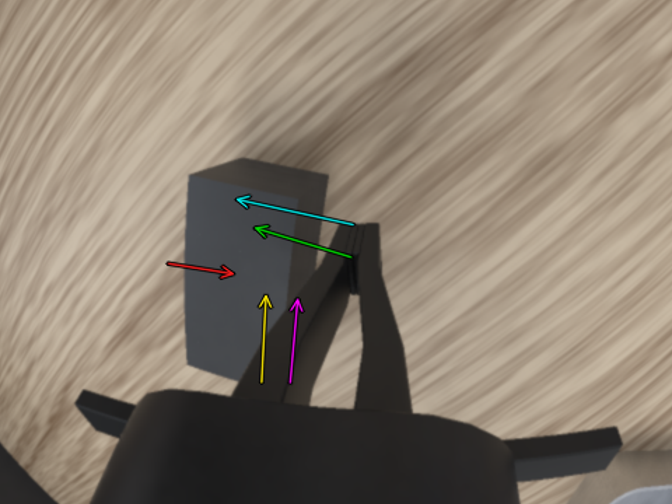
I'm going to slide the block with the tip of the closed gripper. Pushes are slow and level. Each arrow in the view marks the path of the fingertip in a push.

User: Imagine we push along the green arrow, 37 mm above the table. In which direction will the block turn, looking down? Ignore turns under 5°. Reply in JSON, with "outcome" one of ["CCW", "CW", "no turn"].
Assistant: {"outcome": "CCW"}
